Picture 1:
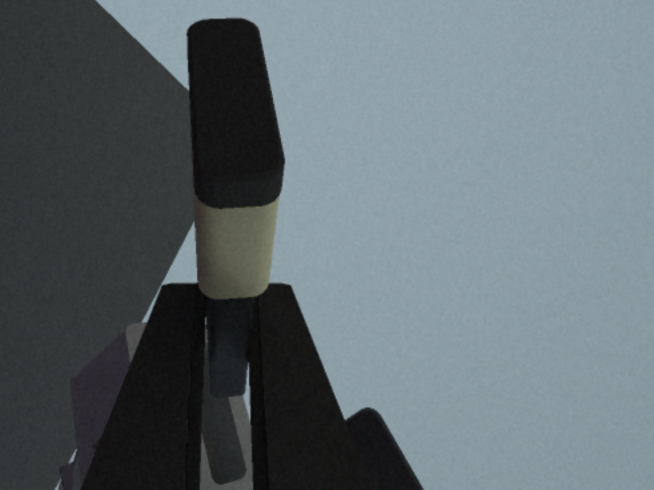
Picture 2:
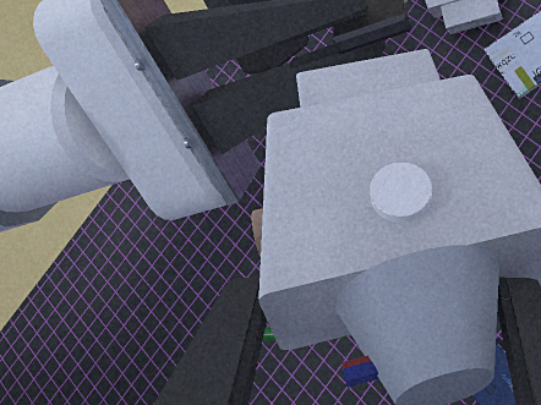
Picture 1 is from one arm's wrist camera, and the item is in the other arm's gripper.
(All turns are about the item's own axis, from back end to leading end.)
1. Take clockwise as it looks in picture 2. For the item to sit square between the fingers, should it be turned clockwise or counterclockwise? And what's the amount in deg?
3° clockwise
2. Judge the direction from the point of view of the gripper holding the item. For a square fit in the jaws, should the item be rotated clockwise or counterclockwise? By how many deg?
3° clockwise
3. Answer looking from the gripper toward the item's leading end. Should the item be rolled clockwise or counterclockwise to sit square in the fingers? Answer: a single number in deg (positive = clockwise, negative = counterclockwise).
3
